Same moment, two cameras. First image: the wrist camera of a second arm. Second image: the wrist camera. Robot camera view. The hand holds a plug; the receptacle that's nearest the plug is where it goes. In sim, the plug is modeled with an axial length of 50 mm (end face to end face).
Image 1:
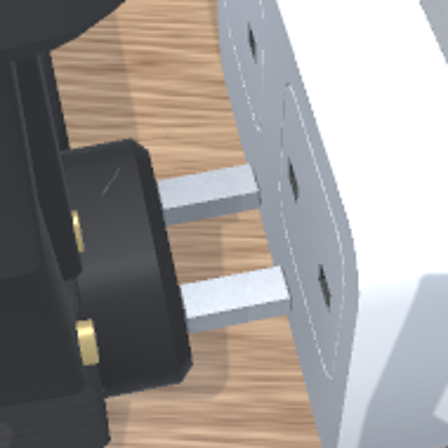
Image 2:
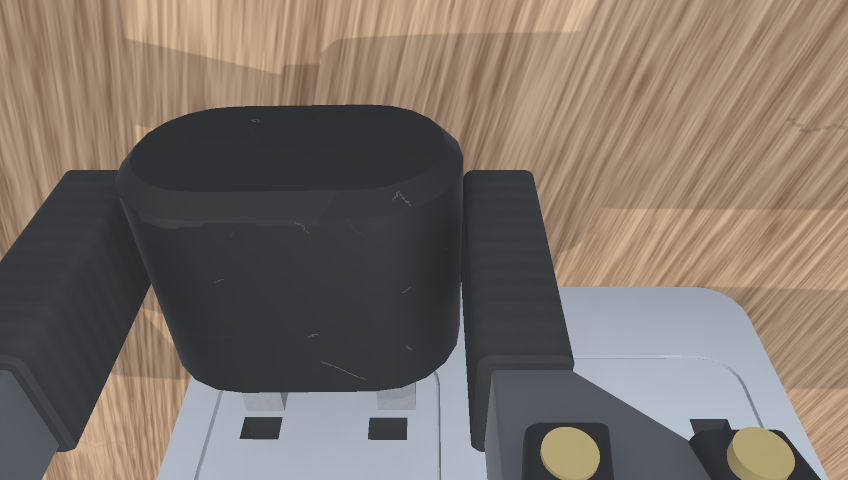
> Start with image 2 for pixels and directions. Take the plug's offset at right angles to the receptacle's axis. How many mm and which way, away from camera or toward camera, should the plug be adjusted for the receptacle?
1.1 mm toward the camera.

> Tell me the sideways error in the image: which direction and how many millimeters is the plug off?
Right, 2.1 mm

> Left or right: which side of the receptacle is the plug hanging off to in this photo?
right

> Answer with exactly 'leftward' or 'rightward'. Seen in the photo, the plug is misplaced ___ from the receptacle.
rightward

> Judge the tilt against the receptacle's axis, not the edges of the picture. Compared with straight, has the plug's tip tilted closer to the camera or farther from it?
Closer to the camera.

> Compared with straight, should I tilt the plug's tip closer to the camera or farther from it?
Farther from the camera.
